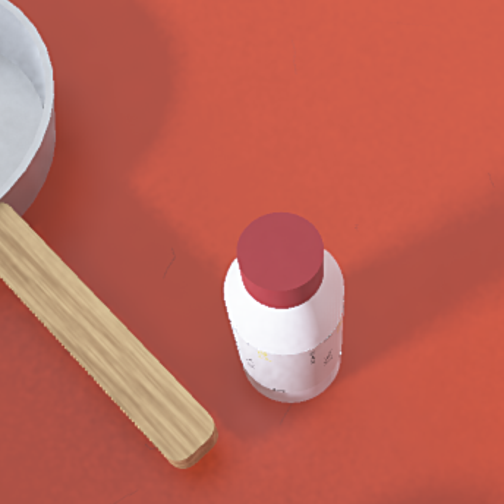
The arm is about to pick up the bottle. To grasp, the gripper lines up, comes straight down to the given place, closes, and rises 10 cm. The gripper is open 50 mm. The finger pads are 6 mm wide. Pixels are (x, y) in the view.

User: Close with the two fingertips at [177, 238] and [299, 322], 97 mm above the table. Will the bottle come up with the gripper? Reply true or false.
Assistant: false
